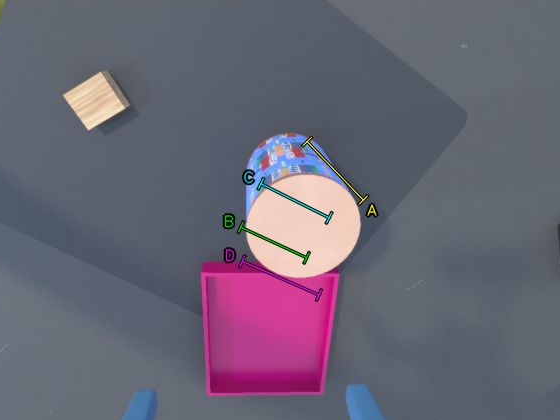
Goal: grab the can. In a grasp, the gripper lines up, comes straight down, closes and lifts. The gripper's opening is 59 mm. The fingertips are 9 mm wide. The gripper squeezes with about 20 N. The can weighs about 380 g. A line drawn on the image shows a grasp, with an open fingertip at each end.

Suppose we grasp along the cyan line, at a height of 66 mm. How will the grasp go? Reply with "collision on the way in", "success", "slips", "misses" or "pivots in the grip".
collision on the way in
